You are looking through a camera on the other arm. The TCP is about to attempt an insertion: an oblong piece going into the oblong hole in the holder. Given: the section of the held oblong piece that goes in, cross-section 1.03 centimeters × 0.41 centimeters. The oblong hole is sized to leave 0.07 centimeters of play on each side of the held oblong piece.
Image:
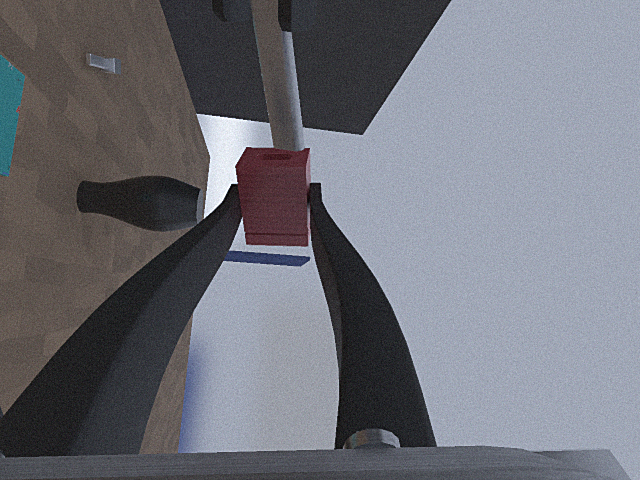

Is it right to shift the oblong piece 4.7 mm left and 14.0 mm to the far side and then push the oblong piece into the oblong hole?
No. Tilt the oblong piece's back end 5 degrees right, pivoting on its tip. Roll it 28 degrees counterclockwise, as seen from its back end. Then make that move, and push it straight in.
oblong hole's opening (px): (274, 156)
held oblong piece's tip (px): (289, 147)
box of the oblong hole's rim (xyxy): [256, 153, 291, 160]
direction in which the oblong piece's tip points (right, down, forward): [0.09, 0.83, 0.55]
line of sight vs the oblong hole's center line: 68 degrees
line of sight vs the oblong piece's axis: 70 degrees
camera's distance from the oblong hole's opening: 13.1 cm
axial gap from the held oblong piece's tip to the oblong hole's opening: 8.0 mm
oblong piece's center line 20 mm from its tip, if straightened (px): (285, 73)
